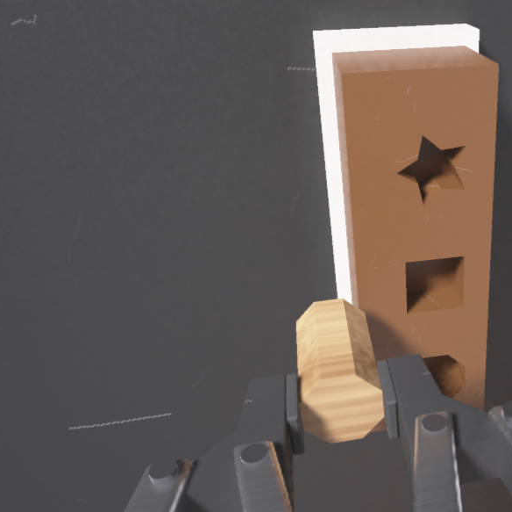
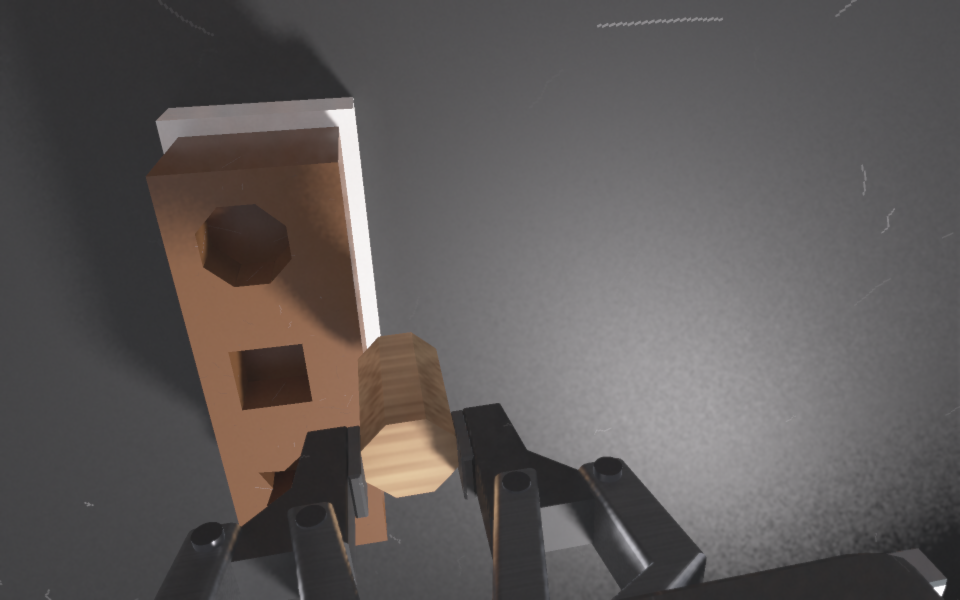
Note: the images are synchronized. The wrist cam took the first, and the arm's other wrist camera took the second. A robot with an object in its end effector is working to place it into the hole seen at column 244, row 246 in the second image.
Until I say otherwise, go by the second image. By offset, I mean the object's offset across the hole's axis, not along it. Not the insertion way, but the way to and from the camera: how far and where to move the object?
22.7 mm closer to the camera
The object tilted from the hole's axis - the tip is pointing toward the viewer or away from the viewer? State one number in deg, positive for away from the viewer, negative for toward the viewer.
0
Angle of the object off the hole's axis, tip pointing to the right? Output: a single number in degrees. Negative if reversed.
0
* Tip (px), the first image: [332, 328]
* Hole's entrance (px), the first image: [435, 380]
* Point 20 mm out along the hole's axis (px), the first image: [452, 428]
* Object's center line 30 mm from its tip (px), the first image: [342, 408]
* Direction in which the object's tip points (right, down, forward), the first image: [-0.19, -0.46, 0.87]
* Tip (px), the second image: [399, 367]
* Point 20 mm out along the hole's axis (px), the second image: [230, 290]
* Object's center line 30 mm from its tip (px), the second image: [410, 457]
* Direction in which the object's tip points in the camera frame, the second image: [-0.19, -0.46, 0.87]
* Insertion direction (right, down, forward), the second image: [-0.19, -0.46, 0.87]
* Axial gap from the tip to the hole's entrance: 8.5 mm
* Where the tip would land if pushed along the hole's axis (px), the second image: [396, 347]
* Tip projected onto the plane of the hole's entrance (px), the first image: [329, 311]
